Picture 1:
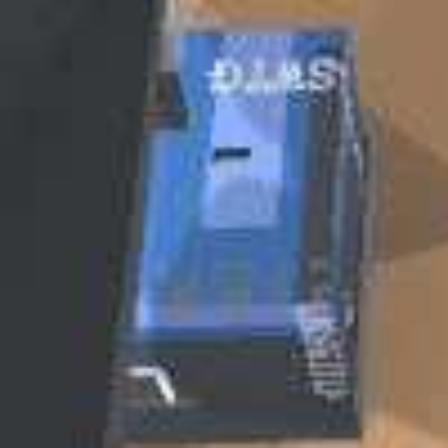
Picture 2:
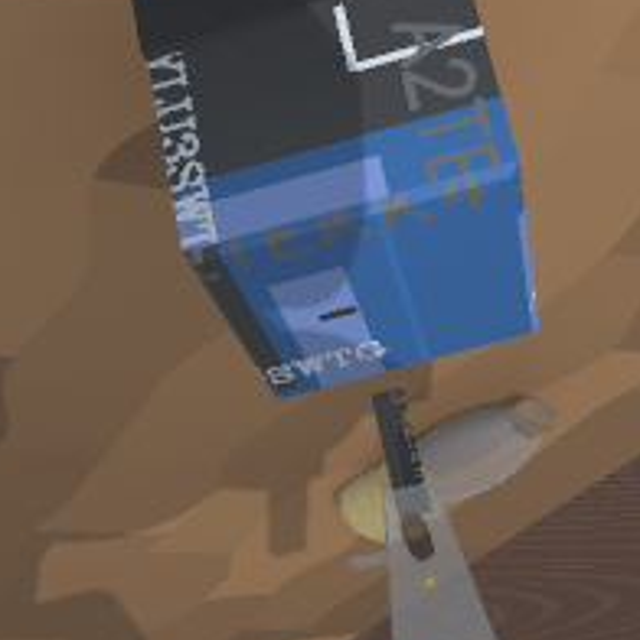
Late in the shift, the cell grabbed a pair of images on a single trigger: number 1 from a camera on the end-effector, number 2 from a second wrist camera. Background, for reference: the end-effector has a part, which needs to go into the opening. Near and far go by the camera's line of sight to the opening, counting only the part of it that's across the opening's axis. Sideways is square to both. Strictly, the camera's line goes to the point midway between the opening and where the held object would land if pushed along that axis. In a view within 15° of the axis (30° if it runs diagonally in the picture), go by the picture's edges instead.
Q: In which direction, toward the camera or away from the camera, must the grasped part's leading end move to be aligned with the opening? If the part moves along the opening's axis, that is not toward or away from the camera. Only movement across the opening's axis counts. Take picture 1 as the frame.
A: away
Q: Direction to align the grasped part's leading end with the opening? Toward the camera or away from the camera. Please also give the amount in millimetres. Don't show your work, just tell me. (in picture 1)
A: 3.3 mm away
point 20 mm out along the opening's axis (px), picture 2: (370, 458)
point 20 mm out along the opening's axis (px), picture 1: (205, 62)
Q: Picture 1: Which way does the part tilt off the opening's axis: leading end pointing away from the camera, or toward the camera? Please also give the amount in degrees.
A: 4° toward
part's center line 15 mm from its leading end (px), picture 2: (414, 512)
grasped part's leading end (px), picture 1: (172, 126)
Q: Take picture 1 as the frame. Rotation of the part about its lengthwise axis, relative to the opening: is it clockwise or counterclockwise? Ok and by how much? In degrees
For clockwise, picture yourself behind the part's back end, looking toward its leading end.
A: Hard to tell from this view: probably between 22° clockwise and 18° counterclockwise. A closer look or another angle would help.
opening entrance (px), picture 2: (338, 313)
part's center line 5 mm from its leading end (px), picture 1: (165, 100)
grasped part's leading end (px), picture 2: (387, 392)
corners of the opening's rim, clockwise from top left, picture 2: (320, 315), (354, 306), (356, 311), (322, 320)
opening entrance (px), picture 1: (231, 153)
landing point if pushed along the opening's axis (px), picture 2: (362, 285)
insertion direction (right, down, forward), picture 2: [-0.21, -0.93, 0.29]
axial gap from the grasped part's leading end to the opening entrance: 14.5 mm
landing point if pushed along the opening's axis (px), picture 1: (193, 190)
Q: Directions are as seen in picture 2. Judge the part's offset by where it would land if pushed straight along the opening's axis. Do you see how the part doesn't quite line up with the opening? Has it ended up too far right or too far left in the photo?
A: It's ended up too far right.
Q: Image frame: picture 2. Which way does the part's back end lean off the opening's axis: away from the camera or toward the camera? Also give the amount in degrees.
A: 5° away
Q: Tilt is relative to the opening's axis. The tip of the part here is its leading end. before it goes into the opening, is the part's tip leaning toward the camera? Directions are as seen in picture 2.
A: yes
